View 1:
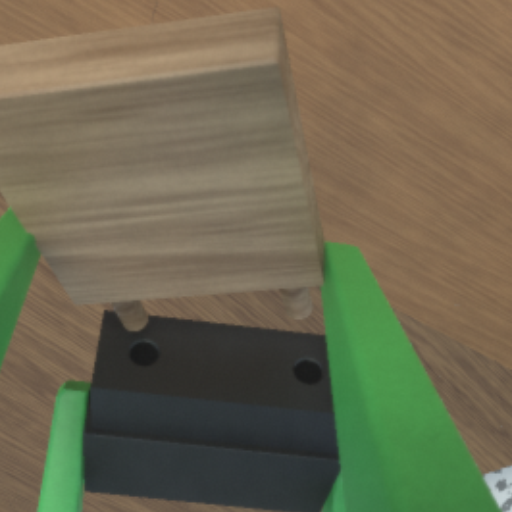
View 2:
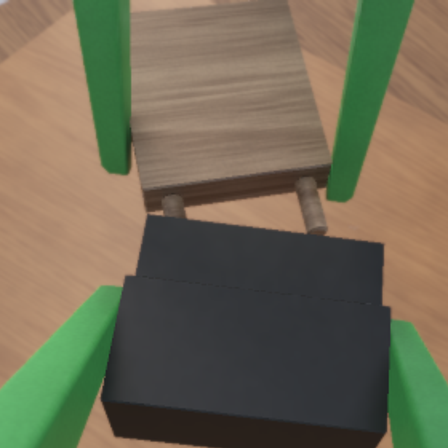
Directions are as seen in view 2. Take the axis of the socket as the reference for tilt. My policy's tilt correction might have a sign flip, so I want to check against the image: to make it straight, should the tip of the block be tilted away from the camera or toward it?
The tip should be tilted toward the camera.

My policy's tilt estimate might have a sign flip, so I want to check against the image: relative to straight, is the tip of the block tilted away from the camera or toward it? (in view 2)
The tip is tilted away from the camera.

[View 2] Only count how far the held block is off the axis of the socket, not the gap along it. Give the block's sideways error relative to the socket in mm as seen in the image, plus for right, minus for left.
-2.8 mm

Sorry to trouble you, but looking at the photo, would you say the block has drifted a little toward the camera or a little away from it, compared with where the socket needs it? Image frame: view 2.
away

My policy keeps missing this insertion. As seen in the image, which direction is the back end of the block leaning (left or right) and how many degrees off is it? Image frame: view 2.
Left, 18 degrees

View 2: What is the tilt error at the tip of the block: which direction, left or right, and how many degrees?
Right, 18°
